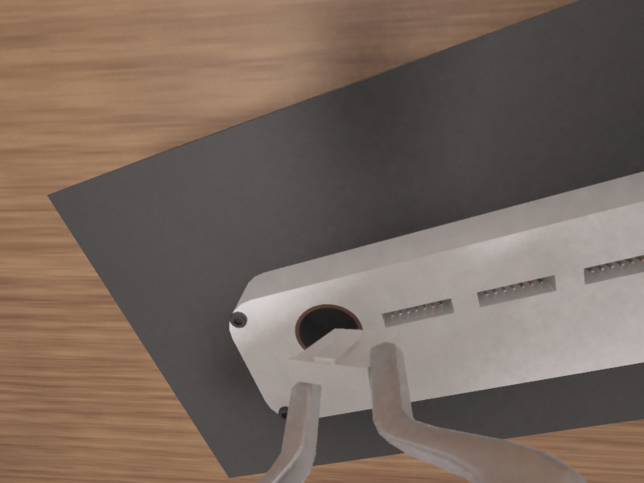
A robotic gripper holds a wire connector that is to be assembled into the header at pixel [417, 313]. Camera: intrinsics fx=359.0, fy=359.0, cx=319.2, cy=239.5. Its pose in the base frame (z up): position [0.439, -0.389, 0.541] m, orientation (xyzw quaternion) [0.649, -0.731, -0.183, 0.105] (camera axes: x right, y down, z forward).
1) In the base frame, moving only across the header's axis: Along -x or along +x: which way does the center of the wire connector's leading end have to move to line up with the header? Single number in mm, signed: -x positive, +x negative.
-2.7

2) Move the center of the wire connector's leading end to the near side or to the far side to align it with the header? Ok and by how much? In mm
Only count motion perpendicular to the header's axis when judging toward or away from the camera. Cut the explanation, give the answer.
Near side, 1.5 mm

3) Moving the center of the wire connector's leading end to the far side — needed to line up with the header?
No

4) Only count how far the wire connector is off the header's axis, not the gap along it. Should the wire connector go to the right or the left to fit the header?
It should go to the right.

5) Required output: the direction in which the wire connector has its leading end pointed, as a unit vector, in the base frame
[-0.28, -0.41, -0.87]

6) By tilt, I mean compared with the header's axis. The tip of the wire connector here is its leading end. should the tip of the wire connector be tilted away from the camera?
no

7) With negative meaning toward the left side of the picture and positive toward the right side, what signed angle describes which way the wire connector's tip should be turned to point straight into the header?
-23°

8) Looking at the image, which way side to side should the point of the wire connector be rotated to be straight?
Left

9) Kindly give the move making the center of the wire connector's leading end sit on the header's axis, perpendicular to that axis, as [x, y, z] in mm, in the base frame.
[2.7, -15.6, 0.0]

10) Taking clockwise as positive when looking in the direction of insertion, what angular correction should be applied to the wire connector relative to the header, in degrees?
-4°

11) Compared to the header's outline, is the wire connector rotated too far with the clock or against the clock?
with

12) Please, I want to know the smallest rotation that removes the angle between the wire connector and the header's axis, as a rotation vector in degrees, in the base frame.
[24, -17, 0]

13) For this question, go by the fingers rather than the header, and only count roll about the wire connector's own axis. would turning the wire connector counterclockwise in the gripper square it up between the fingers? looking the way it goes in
yes
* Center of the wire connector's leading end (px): (367, 338)
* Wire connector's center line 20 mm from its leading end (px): (334, 367)
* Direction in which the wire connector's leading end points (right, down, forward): [0.51, -0.13, 0.85]
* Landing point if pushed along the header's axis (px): (366, 323)
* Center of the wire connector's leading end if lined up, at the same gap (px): (421, 327)
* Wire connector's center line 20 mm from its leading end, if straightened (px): (370, 391)
